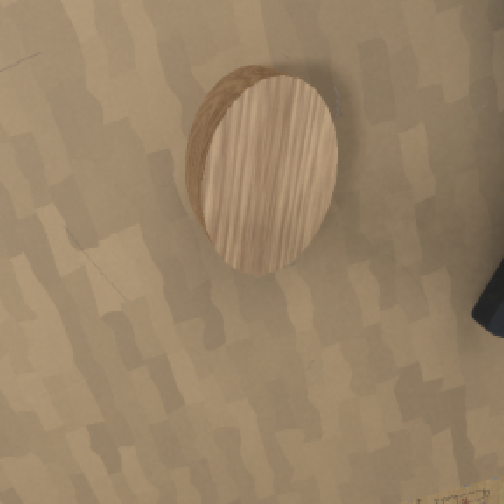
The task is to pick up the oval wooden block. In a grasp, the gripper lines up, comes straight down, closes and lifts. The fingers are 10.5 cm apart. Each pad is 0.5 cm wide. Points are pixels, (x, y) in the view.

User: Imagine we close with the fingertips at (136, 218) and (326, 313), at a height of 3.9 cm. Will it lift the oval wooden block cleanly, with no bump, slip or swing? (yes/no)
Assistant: no
